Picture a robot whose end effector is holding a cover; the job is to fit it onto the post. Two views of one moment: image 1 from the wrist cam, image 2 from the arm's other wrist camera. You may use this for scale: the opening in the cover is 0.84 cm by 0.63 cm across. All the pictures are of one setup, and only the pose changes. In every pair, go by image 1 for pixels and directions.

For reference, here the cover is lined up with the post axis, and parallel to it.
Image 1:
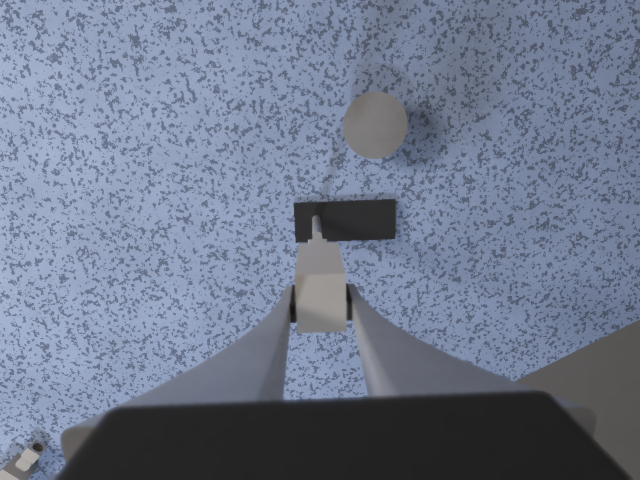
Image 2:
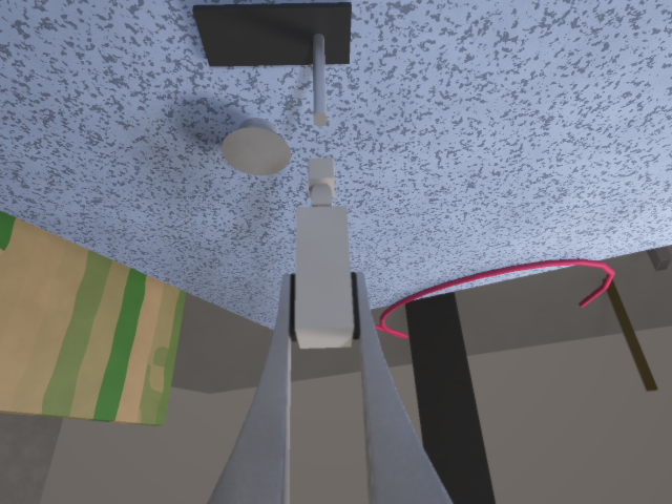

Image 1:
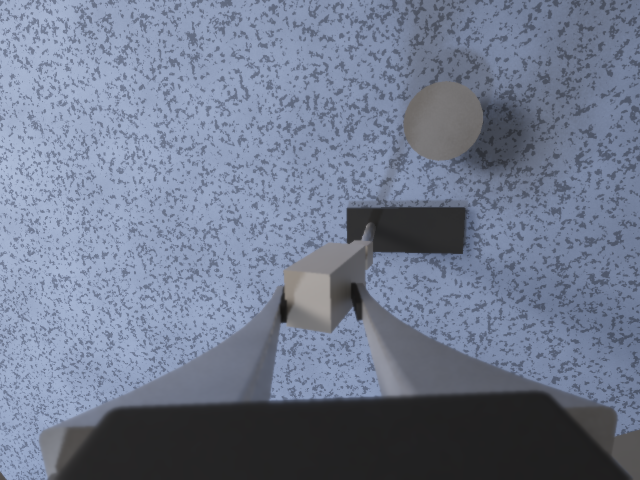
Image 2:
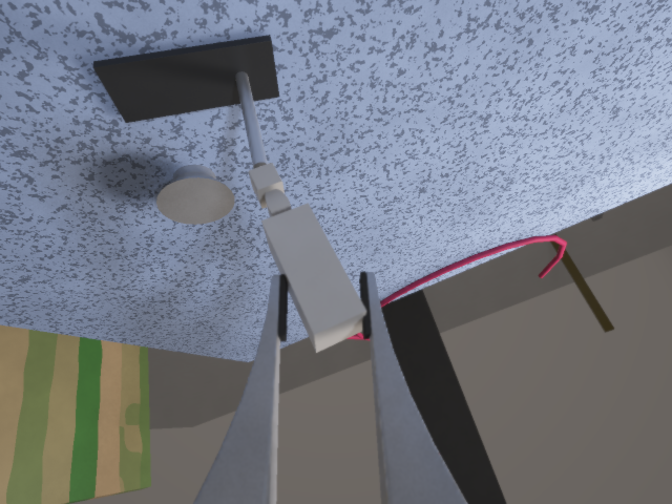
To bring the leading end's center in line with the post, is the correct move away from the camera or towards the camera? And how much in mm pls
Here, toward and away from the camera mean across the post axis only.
away, 0.3 mm

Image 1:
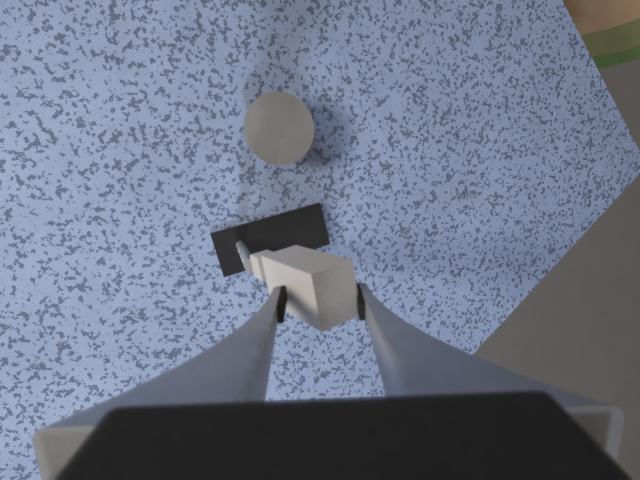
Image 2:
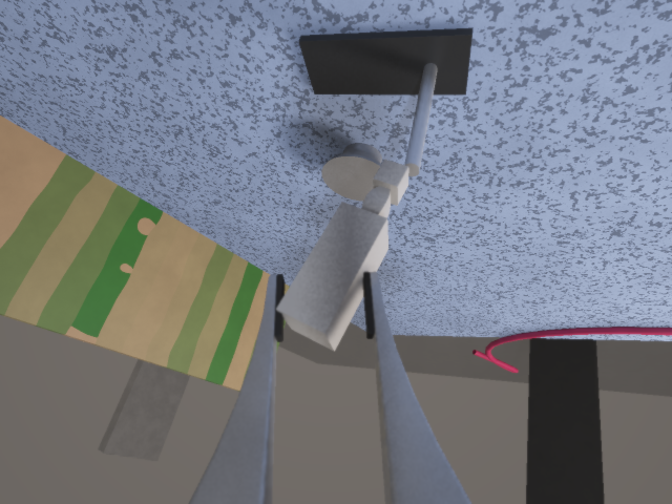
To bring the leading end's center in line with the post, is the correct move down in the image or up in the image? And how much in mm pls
down, 1.5 mm
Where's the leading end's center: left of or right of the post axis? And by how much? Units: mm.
right, 5.1 mm
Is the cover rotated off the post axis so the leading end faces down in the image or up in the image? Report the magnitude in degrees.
down, 2°

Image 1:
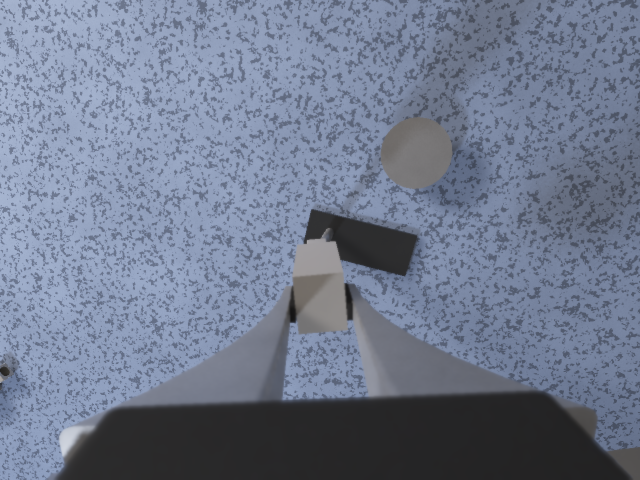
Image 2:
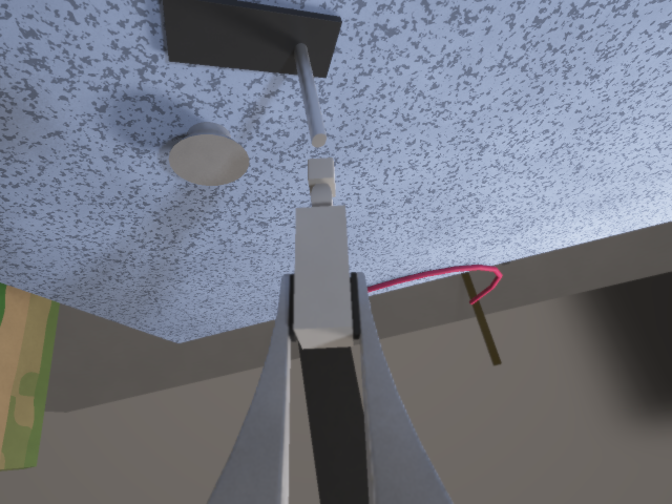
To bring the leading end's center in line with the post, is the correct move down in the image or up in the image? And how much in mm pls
down, 3.7 mm
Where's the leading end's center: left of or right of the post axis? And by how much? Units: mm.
right, 0.7 mm
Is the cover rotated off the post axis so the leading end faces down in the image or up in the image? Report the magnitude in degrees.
up, 2°
